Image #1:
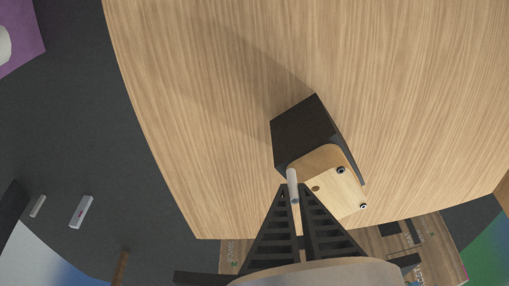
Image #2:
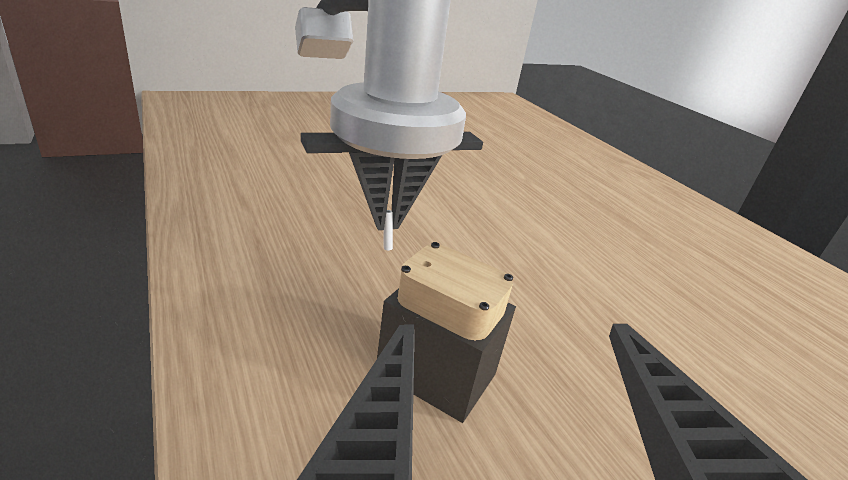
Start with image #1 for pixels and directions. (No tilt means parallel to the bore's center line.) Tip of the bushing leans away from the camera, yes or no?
Yes
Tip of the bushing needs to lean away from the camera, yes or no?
No
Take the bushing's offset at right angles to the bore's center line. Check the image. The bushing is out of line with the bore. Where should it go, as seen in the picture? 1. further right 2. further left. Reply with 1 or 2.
1
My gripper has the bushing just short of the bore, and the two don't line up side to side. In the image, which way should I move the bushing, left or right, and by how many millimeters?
Right, 15 mm
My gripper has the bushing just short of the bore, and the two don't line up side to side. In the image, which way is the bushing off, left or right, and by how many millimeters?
Left, 15 mm
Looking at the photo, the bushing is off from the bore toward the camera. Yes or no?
Yes
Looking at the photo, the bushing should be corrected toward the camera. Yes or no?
No
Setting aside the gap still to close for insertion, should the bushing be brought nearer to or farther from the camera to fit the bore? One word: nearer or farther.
farther
